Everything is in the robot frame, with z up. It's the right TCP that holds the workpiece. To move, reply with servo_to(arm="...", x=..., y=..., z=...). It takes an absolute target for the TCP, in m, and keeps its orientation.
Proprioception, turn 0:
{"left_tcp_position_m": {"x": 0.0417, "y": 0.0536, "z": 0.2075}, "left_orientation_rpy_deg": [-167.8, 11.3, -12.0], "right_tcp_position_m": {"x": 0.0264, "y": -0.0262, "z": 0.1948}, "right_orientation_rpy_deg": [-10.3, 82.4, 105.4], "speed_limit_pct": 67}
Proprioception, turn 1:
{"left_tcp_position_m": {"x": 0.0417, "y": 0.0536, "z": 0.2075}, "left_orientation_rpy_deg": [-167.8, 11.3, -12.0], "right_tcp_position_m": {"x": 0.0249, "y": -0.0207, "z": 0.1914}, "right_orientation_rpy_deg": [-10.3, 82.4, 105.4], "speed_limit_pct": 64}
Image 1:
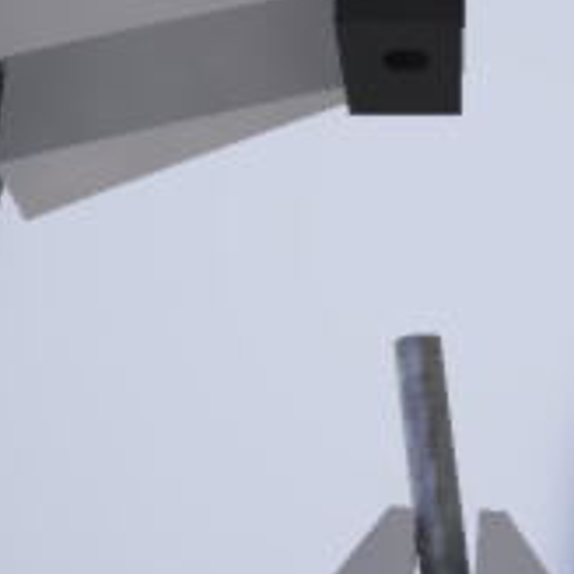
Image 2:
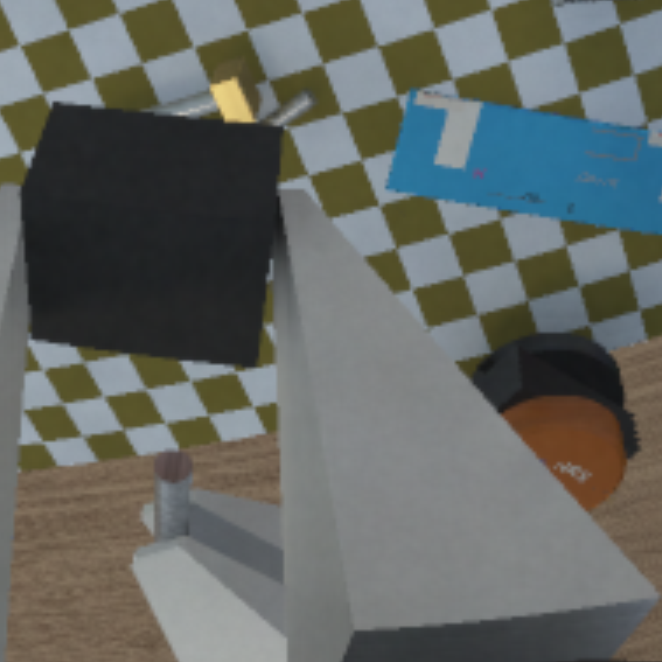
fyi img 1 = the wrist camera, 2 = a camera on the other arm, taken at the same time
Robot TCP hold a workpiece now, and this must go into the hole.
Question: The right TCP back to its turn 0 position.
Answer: servo_to(arm="right", x=0.0264, y=-0.0262, z=0.1948)

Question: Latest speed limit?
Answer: 64%
